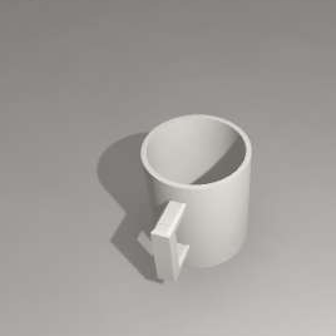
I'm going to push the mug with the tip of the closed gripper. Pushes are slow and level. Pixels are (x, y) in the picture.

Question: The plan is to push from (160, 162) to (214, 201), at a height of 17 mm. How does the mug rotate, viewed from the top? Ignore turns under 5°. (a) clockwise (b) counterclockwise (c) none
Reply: a
